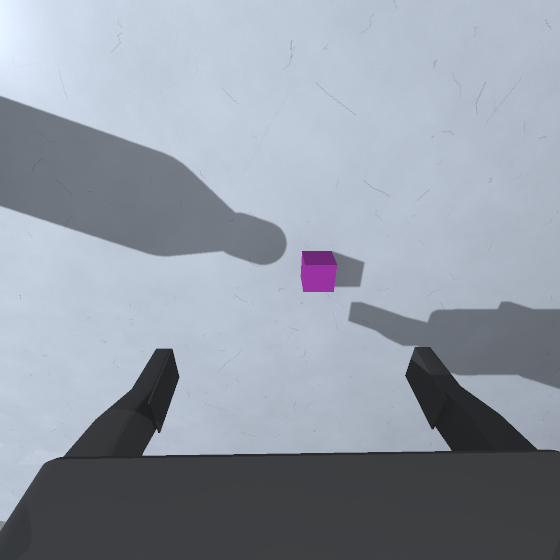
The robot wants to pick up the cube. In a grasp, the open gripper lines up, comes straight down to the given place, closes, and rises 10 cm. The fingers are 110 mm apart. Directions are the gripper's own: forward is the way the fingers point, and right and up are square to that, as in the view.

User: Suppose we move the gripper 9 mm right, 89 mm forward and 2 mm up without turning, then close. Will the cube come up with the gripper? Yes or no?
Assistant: Yes
